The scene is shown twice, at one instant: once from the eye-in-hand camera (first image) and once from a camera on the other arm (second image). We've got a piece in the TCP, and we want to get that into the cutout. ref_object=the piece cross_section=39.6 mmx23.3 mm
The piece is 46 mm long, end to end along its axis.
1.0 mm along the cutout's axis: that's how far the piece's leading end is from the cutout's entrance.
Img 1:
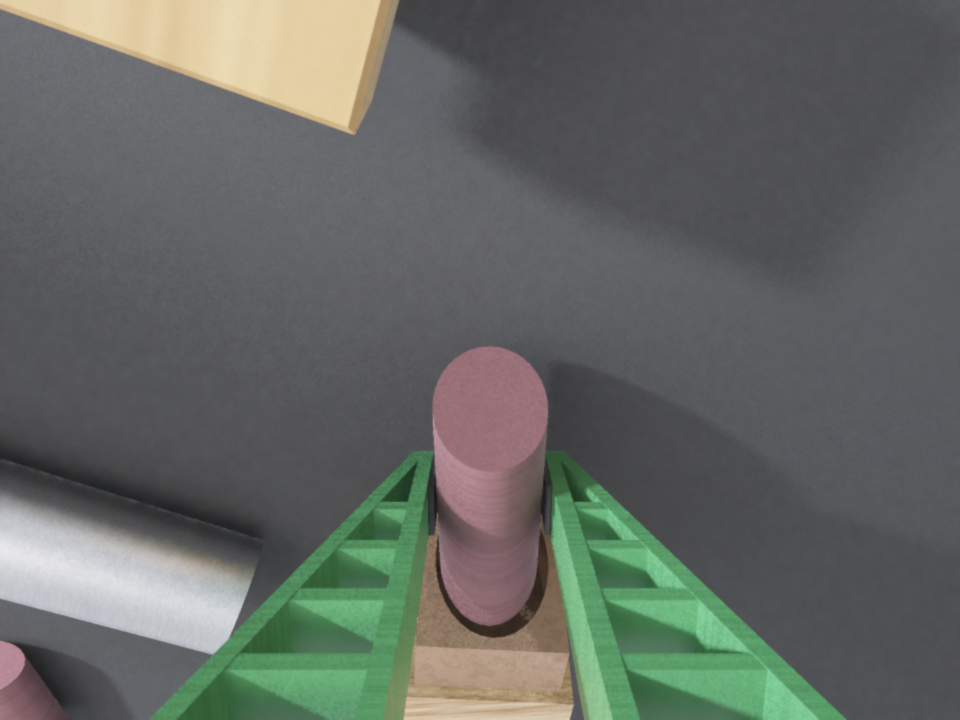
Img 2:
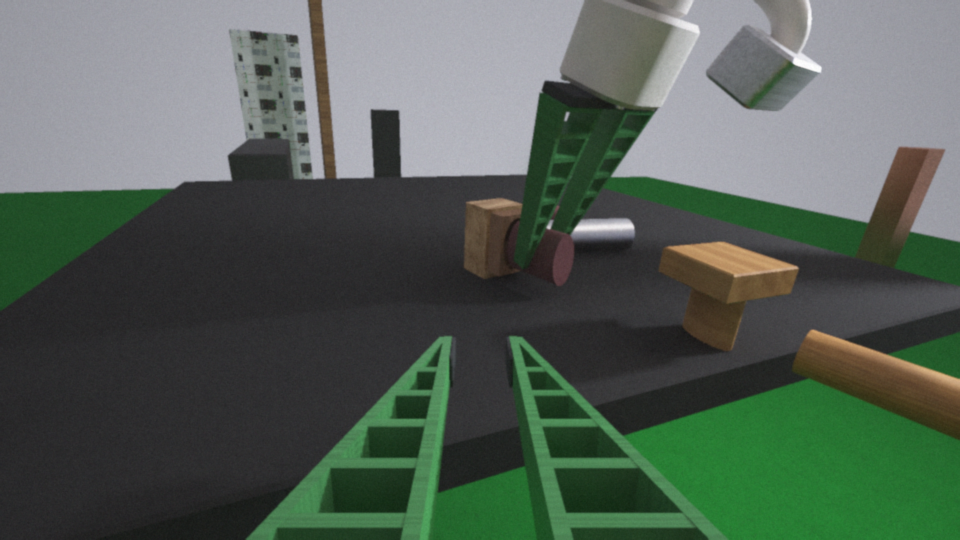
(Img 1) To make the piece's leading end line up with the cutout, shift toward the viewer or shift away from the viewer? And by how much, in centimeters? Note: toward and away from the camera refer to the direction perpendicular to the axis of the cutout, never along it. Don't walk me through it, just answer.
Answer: 0.0 cm
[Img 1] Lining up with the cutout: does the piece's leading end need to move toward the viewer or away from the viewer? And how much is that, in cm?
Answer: 0.0 cm
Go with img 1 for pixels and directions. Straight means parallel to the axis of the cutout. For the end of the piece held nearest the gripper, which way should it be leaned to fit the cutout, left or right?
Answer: right
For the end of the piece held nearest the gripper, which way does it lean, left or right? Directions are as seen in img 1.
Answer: left
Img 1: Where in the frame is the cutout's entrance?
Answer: x=491, y=555
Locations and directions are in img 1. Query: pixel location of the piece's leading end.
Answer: x=488, y=551
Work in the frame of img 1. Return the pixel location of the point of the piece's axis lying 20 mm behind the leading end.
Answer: x=489, y=492
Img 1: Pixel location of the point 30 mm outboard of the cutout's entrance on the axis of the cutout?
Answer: x=503, y=465
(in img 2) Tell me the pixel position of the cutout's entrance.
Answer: x=516, y=244
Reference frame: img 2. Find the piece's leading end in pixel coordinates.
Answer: x=517, y=244
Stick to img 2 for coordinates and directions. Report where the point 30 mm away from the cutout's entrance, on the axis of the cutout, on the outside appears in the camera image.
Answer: x=542, y=254
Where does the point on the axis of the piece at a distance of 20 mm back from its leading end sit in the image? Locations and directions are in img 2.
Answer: x=536, y=251
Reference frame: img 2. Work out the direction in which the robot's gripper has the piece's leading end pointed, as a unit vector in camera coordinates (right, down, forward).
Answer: [-0.65, -0.30, 0.70]
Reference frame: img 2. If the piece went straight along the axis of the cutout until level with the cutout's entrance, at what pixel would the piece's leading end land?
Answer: x=517, y=244
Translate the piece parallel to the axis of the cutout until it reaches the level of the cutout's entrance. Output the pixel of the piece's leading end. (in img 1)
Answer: x=488, y=554
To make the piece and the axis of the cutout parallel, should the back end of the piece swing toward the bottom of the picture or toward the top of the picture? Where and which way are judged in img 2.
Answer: down
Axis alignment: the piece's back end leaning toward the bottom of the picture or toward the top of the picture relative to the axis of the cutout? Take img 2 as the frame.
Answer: up
